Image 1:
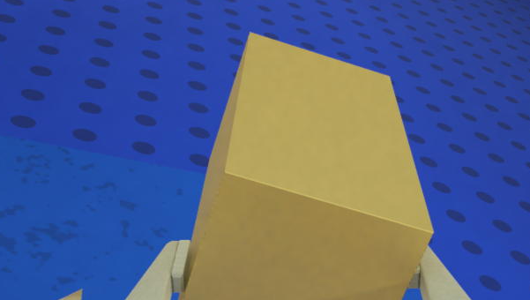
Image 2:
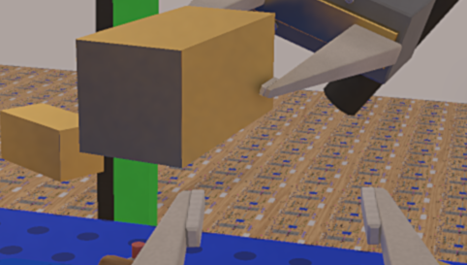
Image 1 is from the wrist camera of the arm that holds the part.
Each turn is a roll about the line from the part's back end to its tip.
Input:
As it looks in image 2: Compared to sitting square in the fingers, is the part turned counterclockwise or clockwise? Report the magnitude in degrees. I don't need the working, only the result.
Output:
counterclockwise, 19.0 deg
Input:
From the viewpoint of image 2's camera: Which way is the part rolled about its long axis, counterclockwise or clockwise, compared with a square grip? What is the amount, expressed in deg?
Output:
counterclockwise, 19.0 deg
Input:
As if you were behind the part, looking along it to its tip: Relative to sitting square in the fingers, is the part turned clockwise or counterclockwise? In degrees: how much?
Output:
clockwise, 19.0 deg
